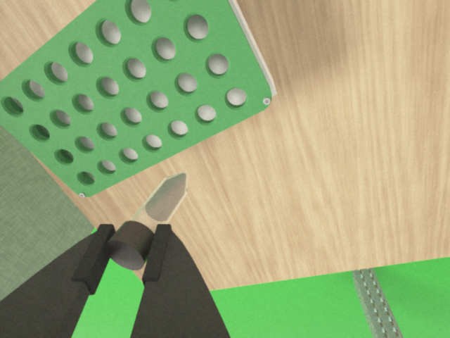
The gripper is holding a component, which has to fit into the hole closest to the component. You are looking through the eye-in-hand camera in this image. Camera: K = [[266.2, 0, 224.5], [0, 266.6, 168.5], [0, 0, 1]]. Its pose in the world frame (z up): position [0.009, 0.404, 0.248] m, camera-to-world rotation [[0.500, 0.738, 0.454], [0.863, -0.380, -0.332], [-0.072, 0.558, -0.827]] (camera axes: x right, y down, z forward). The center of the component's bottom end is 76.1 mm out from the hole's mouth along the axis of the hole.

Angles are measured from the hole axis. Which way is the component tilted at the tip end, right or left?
Right
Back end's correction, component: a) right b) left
a
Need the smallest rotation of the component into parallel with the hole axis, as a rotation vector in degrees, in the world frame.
[-10, 7, 0]
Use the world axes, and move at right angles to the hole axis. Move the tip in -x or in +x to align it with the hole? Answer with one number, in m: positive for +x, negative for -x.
0.001
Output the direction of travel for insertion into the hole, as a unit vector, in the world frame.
[0.00, 0.00, -1.00]
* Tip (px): [184, 174]
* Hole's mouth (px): [206, 115]
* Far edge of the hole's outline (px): [203, 123]
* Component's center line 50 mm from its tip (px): [127, 252]
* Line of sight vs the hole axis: 24°
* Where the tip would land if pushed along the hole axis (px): [204, 114]
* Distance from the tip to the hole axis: 0.001 m
